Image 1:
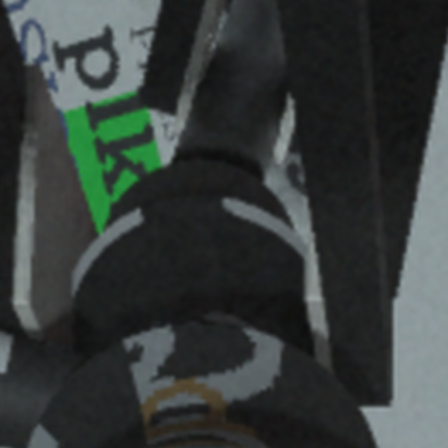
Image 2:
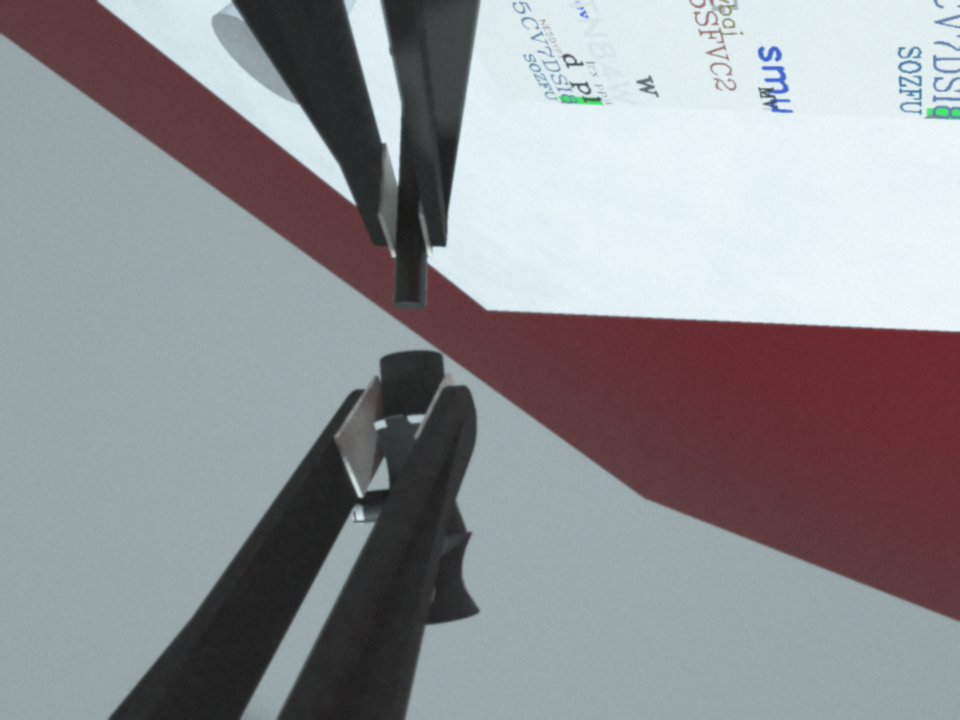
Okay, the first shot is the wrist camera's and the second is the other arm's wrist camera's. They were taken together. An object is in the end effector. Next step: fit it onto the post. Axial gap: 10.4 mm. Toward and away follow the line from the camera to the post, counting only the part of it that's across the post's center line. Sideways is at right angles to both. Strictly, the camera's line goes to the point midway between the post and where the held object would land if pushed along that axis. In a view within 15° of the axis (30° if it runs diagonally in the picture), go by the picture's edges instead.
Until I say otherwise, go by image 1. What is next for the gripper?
Swing the object's rear end 6 degrees left and 3 degrees to the far side, pivoting on its leading end. Move the object 0.6 mm left and 1.5 mm to the near side. Then slide it straight on.
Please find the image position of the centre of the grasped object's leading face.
[199, 255]
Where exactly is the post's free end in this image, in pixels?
[215, 179]
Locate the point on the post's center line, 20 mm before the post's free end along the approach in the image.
[180, 285]
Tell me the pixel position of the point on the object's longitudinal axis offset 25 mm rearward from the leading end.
[203, 409]
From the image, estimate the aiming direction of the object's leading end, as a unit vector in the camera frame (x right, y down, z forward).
[-0.09, -0.52, 0.85]
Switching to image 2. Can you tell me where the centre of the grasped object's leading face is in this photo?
[411, 357]
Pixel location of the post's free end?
[409, 305]
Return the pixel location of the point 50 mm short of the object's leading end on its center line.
[431, 613]
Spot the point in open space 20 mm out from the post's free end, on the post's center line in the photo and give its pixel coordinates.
[406, 403]
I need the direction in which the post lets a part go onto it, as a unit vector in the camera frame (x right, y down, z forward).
[0.02, -0.99, 0.16]
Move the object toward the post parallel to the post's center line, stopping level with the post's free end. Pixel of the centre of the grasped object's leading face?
[413, 307]
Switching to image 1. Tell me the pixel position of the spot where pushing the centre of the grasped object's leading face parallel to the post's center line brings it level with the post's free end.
[216, 202]
